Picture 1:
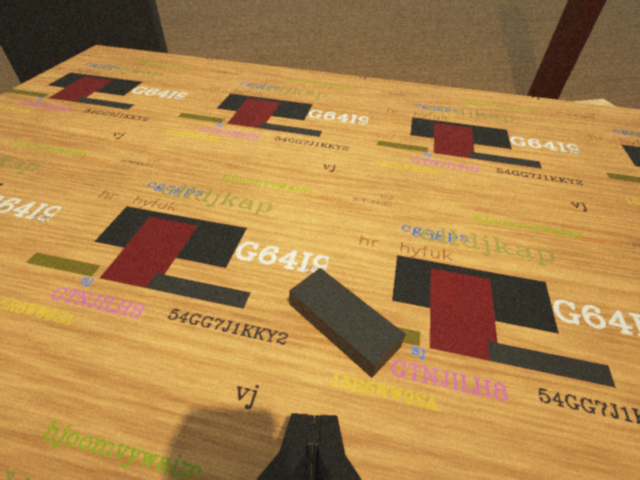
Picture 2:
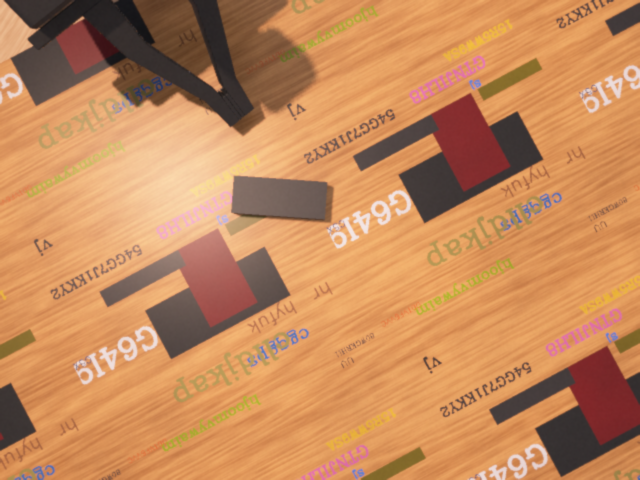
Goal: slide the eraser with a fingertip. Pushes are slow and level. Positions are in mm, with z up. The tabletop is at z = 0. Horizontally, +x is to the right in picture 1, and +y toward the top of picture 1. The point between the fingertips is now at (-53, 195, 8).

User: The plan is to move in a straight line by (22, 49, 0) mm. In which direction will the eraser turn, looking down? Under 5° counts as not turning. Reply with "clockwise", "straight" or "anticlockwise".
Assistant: anticlockwise

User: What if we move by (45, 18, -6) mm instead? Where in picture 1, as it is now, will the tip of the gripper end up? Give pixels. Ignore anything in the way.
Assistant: (421, 394)
